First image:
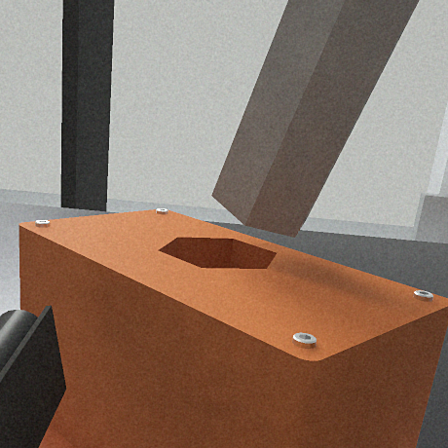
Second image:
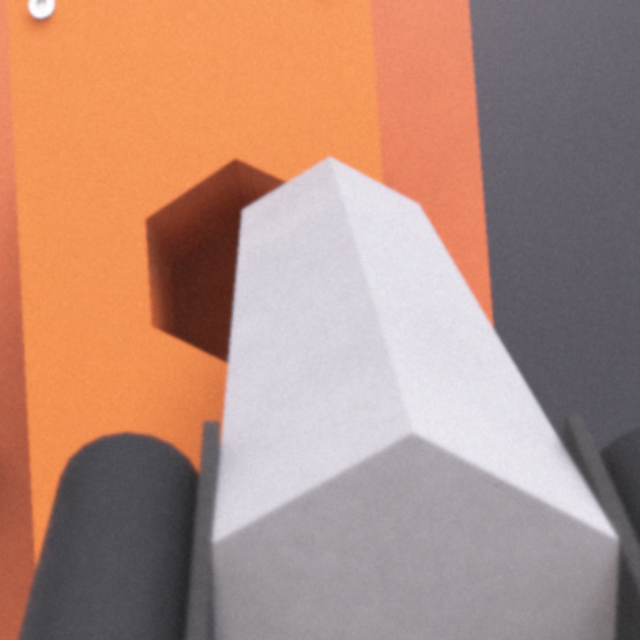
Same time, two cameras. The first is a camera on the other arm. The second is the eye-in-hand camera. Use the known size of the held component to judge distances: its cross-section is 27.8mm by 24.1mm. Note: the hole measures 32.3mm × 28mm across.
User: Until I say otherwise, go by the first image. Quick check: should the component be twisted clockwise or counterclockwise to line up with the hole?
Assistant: counterclockwise
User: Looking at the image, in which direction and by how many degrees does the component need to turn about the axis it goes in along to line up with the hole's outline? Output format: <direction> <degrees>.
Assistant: counterclockwise 2.7
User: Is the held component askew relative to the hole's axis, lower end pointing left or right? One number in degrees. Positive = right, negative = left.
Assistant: -15.4
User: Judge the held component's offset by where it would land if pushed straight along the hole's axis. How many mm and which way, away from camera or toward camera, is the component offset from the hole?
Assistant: 9 mm away from the camera.
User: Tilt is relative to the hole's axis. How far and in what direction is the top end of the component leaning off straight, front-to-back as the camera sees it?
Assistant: 13.9° toward the camera
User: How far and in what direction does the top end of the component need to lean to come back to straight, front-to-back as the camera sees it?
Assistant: 13.9° away from the camera
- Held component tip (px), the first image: [260, 207]
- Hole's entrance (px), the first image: [218, 251]
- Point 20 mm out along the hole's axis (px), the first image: [227, 174]
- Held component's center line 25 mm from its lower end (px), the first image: [300, 119]
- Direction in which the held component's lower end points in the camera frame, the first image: [-0.31, 0.77, 0.56]
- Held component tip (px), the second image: [330, 256]
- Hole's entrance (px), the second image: [242, 265]
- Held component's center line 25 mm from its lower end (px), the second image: [338, 296]
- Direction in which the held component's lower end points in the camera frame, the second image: [0.10, -0.28, 0.95]
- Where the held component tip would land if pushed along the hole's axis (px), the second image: [329, 268]
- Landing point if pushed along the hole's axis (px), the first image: [254, 247]
